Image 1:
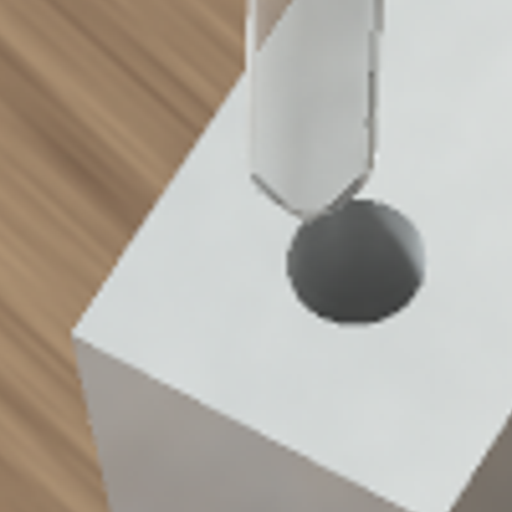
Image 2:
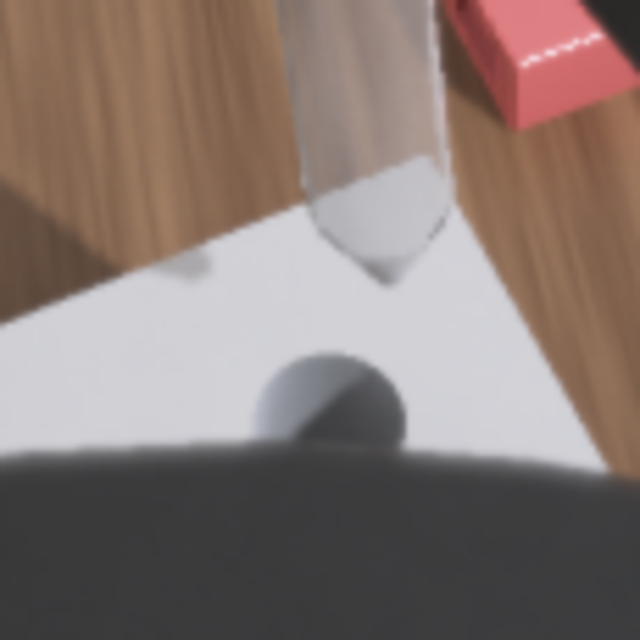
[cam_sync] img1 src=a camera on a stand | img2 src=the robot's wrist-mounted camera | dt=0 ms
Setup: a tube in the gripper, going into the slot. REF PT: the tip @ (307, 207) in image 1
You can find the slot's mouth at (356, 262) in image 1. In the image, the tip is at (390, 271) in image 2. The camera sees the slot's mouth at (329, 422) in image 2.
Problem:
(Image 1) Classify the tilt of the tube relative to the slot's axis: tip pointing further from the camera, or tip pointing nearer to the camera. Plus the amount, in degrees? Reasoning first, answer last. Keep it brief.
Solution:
If it were straight, the tube would be seen about 27° from end-on
It's seen about 27° from end-on
Its rear end leans 27 - 27 = 0°
Answer: 0°
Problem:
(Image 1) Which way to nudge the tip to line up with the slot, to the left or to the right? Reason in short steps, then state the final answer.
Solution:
Tip at (307, 207), slot at (356, 262)
Gap along the axis ≈ 17.6 mm
Pushed straight in, it lands at (321, 306)
Its miss has a component of 41.0 px to the left
Scale that way ≈ 12.49 px/mm
Offset = 41.0 / 12.49 = 3.3 mm
Answer: right
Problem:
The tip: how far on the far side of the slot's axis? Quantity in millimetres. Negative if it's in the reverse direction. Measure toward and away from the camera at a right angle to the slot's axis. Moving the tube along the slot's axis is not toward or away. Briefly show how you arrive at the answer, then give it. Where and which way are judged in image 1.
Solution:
Image 1: tip at (307, 207), slot at (356, 262)
Image 2: tip at (390, 271), slot at (329, 422)
Let g be the gap along the axis, d the offset away from image 1's camera, and s the offset to the right in image 1
s ≈ -3.3 mm
In image 1 it looks 4.7 mm out along the axis: 0.44 g + 0.9 d + 0.01 s = 4.7
In image 2 it looks 9.9 mm out along the axis: 0.49 g - 0.77 d + 0.42 s = 9.9
Solving: g = 17.7 mm, d = -3.4 mm
Answer: -3.4
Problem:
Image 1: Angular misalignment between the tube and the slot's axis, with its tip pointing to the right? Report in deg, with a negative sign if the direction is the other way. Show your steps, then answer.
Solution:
Tip at (307, 207)
30 mm back along its center line: (315, 19)
If it were straight, that would be at (281, 23)
The difference has a component of 34.4 px to the right
At about 13.62 px/mm, that's 34.4 / 13.62 = 2.5 mm
Its rear end leans asin(2.5 / 30) = 5° that way, so its tip points to the left
Answer: -5
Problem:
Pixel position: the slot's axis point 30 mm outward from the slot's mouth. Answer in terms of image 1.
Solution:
(334, 87)
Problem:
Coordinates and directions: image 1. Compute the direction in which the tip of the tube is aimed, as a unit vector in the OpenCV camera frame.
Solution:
[-0.05, 0.36, 0.93]
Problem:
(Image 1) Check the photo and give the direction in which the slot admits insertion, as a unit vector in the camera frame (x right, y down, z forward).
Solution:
[0.03, 0.35, 0.94]
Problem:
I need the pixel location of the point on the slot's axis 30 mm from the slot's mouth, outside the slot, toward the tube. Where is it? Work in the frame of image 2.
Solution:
(322, 192)
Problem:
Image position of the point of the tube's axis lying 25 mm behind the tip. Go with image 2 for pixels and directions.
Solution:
(360, 48)
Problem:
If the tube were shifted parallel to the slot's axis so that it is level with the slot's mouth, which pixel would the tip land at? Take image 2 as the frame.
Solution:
(391, 402)
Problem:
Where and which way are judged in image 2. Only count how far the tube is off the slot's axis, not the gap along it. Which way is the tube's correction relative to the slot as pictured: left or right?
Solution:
Left
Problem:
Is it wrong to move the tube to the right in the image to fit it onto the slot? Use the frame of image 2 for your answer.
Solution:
Yes
